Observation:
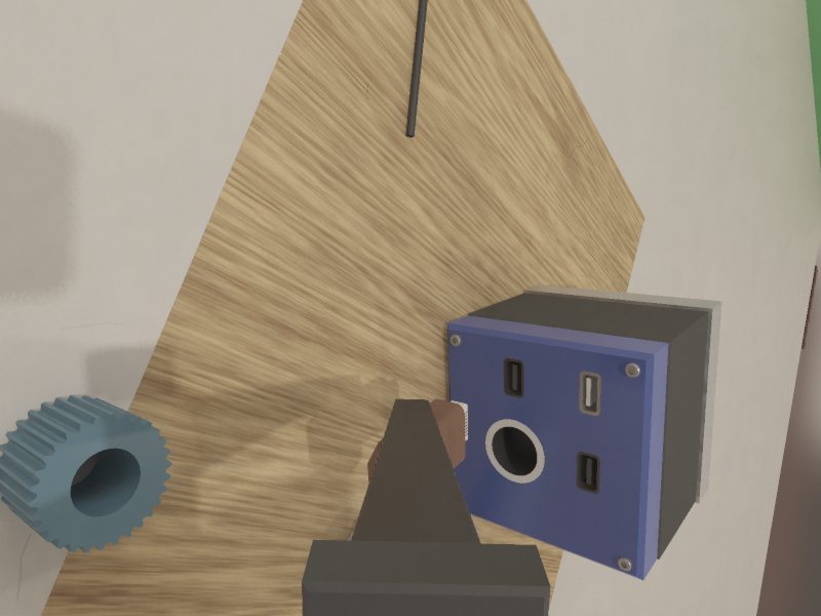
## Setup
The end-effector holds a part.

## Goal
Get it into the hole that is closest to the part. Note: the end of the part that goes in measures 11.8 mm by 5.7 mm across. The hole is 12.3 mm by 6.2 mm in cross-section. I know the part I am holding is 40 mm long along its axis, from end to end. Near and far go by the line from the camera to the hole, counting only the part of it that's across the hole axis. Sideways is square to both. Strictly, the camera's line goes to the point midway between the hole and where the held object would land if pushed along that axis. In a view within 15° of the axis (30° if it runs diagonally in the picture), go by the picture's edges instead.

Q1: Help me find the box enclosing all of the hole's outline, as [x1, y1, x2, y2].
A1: [505, 360, 521, 395]
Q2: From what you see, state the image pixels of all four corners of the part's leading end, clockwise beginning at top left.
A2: (450,399), (467,403), (468,439), (451,435)
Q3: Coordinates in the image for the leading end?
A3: (459,419)
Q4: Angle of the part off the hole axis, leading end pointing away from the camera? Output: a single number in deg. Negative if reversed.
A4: +2.9
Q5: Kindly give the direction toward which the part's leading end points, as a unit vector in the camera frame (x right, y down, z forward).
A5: [0.54, -0.26, 0.80]
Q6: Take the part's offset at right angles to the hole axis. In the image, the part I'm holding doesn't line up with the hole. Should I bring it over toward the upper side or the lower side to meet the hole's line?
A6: upper
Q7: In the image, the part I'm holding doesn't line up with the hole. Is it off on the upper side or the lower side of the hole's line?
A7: lower
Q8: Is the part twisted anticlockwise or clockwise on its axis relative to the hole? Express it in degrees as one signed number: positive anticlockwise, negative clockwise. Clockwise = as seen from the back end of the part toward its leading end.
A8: -2.3
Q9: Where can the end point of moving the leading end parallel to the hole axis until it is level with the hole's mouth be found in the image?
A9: (528,379)
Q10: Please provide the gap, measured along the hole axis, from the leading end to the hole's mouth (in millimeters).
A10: 42 mm
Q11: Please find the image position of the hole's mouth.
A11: (513,377)
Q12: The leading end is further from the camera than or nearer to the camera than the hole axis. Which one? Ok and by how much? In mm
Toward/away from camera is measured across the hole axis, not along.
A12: Nearer, 5 mm
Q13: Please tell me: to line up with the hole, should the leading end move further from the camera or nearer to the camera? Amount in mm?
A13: Further, 5 mm
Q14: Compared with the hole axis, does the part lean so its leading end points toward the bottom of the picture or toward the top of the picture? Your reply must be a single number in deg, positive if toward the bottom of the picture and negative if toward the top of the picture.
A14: -6.3
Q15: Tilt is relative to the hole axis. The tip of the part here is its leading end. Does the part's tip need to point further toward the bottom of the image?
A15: Yes
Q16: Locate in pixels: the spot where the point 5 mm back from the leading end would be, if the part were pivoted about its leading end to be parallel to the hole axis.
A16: (449,425)
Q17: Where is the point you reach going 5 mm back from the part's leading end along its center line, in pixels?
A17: (451,426)
